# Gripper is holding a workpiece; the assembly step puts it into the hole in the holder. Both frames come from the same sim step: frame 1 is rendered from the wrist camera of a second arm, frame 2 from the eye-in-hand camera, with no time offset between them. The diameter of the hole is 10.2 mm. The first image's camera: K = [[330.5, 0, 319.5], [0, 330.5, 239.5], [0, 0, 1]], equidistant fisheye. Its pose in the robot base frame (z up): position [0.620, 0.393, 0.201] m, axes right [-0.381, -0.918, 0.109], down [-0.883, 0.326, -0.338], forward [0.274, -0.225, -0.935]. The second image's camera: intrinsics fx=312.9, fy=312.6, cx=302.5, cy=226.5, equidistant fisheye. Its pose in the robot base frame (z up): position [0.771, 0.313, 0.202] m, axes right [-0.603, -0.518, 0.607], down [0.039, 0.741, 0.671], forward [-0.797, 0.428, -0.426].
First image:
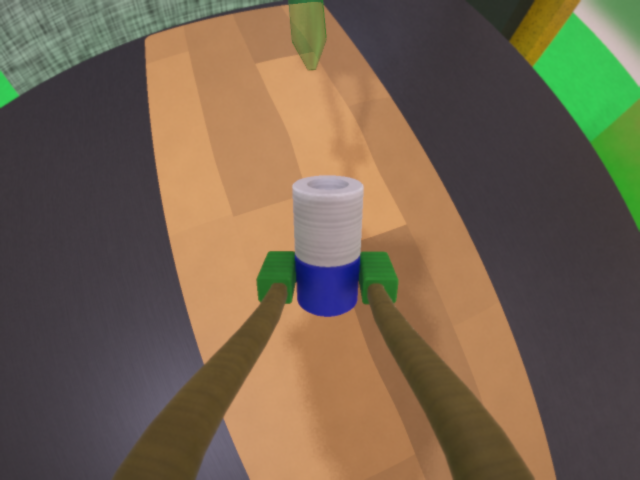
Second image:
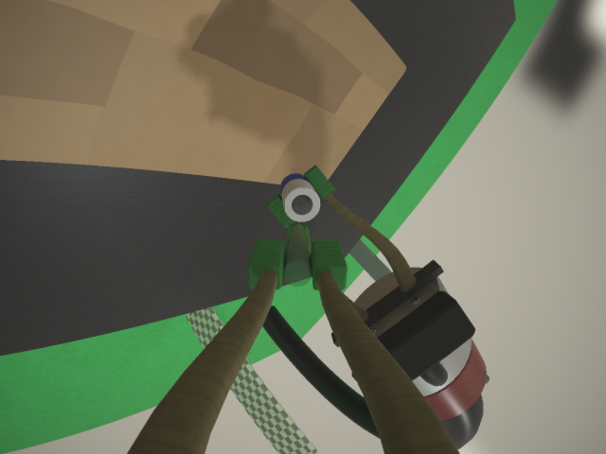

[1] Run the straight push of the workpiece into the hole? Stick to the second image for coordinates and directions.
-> Not yet. Tilt the workpiece's rear end 5.9 degrees right and 2.7 degrees away from the camera, pivoting on its tip. Shift the workpiece 4.6 mm right and 1.5 mm away from the camera. Then push it straight in.

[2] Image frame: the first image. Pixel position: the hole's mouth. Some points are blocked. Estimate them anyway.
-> (328, 183)

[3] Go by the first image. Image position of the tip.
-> (311, 69)

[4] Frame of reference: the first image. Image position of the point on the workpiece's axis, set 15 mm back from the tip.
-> (306, 11)

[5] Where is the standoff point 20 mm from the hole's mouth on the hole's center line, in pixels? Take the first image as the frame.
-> (328, 101)

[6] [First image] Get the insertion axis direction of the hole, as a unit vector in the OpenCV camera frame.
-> [0.00, 0.90, 0.43]

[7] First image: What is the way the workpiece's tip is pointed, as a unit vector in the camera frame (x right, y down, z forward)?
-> [0.08, 0.93, 0.36]

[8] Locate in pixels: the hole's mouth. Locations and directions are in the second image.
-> (302, 205)

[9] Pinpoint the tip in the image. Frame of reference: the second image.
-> (298, 226)

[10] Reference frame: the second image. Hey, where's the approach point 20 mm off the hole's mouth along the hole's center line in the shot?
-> (307, 219)

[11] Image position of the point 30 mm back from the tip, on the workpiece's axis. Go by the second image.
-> (297, 260)

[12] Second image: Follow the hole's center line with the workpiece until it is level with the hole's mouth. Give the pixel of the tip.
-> (292, 205)

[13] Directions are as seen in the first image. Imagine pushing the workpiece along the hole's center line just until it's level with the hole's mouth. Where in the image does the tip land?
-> (312, 180)

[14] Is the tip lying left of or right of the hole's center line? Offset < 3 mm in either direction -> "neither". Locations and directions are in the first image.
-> left

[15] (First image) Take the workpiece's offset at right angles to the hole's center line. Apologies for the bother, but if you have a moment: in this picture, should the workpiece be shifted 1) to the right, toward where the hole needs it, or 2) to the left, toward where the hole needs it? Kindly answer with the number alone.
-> 1
